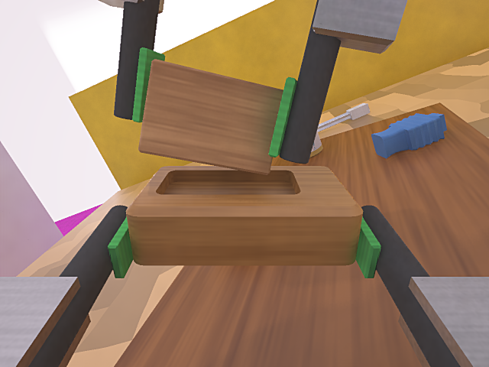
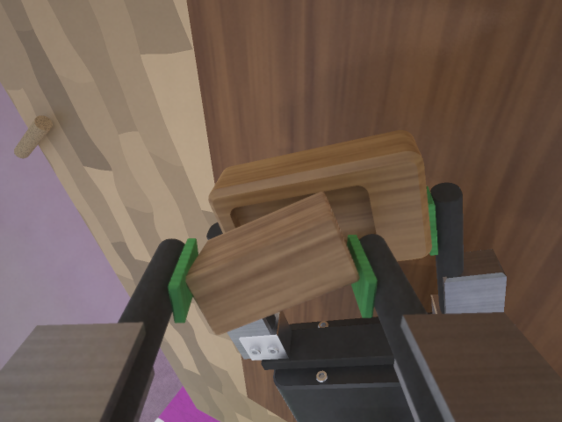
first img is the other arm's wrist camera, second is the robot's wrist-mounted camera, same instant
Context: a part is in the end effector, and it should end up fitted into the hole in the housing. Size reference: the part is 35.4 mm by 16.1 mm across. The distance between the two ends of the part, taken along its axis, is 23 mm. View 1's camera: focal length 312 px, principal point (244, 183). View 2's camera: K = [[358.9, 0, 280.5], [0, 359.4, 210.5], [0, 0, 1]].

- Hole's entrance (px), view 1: (229, 181)
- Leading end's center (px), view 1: (204, 162)
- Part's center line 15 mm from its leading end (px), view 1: (213, 110)
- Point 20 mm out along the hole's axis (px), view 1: (228, 112)
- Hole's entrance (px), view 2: (302, 226)
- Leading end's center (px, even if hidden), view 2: (275, 241)
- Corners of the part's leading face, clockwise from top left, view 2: (208, 241), (322, 192), (343, 241), (232, 285)
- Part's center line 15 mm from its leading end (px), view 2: (272, 263)
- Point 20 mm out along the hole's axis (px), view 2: (294, 275)
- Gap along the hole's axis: 5.6 mm
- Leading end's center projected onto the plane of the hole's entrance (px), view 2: (278, 229)
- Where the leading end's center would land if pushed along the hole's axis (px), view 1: (205, 180)

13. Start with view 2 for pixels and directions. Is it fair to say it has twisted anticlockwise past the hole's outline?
Yes

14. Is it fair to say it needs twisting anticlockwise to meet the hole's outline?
No

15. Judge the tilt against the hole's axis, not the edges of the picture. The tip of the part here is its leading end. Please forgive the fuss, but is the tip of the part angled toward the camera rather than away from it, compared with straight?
No

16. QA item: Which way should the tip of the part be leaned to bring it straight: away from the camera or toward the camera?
The tip should be leaned 18° toward the camera.

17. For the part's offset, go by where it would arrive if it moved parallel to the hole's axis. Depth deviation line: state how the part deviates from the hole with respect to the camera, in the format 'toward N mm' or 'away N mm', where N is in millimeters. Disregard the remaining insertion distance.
away 2.6 mm

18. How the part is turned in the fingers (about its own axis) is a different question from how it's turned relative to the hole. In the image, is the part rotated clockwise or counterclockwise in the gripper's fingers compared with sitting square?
counterclockwise

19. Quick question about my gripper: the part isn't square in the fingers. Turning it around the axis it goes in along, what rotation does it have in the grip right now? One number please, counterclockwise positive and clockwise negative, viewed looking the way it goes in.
24°

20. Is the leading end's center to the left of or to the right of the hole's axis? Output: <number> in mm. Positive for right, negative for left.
-6.6

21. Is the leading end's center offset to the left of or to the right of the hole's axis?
Left

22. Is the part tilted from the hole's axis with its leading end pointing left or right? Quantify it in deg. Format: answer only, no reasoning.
3° left

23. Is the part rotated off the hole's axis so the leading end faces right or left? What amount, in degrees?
3° left
